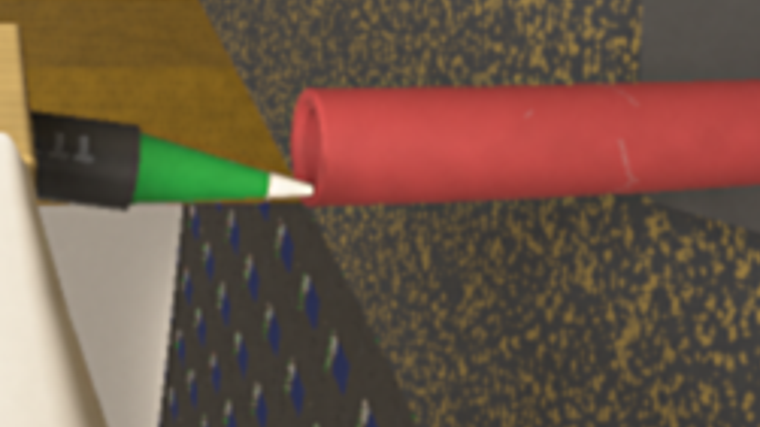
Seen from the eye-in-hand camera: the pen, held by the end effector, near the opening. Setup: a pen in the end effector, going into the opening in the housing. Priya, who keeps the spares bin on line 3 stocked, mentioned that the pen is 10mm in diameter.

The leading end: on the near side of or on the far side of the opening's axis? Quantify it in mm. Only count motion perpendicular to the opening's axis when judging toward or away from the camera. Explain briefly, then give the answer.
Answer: Leading end at (310, 190), opening at (306, 147)
Gap along the axis ≈ 6.2 mm
Pushed straight in, it lands at (361, 188)
Its miss has a component of 54.3 px to the near side
Scale that way ≈ 2.36 px/mm
Offset = 54.3 / 2.36 = 23.0 mm
Answer: Near side, 23.0 mm
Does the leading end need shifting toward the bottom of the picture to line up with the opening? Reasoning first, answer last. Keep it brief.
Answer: Leading end at (310, 190), opening at (306, 147)
Gap along the axis ≈ 6.2 mm
Pushed straight in, it lands at (361, 188)
Its miss has a component of 42.2 px toward the bottom of the picture
Scale that way ≈ 7.96 px/mm
Offset = 42.2 / 7.96 = 5.3 mm
Answer: No
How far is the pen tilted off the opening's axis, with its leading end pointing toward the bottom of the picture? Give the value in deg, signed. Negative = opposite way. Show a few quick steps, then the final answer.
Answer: Leading end at (310, 190)
30 mm back along its center line: (57, 158)
If it were straight, that would be at (54, 194)
The difference has a component of 36.1 px toward the top of the picture
At about 8.84 px/mm, that's 36.1 / 8.84 = 4.1 mm
Its tail end leans asin(4.1 / 30) = 8° that way, so its leading end points toward the bottom of the picture
Answer: +8
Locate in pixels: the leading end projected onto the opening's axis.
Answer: (261, 148)
